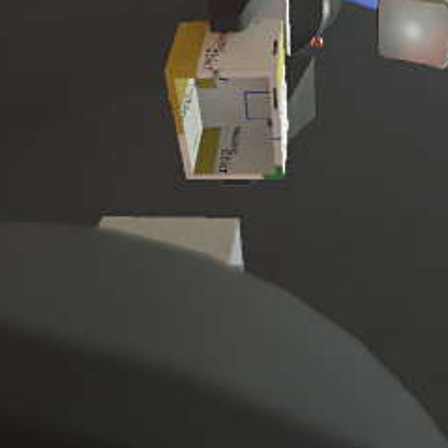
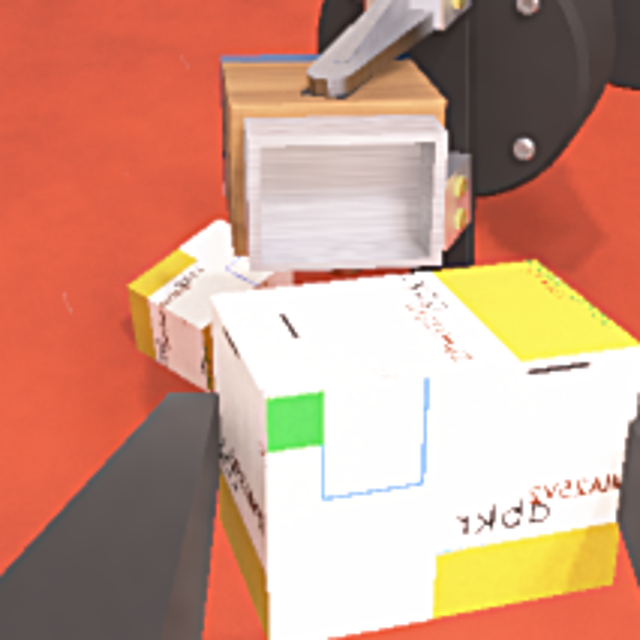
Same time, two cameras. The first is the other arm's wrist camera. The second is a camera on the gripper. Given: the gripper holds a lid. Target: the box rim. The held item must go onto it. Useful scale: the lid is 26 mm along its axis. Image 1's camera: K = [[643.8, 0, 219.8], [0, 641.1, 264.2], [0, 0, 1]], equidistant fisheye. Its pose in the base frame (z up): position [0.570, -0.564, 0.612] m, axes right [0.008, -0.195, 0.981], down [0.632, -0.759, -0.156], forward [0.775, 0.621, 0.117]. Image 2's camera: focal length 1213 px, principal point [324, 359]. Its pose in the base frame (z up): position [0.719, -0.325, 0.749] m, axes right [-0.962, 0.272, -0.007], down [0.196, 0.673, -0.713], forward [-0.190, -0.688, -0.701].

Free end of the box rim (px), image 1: [181, 289]
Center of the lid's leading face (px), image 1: [227, 128]
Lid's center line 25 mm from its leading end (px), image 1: [236, 77]
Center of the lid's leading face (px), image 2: [375, 389]
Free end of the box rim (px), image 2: [347, 203]
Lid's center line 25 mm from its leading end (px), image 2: [451, 493]
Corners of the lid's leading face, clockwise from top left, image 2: [210, 295], [534, 259], [517, 471], [219, 517]
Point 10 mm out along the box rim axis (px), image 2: [355, 222]
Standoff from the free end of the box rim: 71 mm
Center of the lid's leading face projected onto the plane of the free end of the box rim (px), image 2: [315, 211]
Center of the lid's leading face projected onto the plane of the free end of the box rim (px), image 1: [179, 309]
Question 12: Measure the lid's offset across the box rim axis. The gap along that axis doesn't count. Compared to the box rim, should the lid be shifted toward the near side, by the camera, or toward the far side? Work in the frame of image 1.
Toward the near side, 6 mm.
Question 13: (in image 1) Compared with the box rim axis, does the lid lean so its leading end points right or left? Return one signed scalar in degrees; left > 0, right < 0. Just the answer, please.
-4
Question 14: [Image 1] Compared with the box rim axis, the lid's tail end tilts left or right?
Left
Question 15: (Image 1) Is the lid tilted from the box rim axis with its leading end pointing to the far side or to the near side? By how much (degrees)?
Far side, 9°
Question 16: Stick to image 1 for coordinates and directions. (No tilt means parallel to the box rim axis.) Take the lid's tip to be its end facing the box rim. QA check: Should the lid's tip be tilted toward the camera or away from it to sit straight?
The tip should be tilted 9° toward the camera.
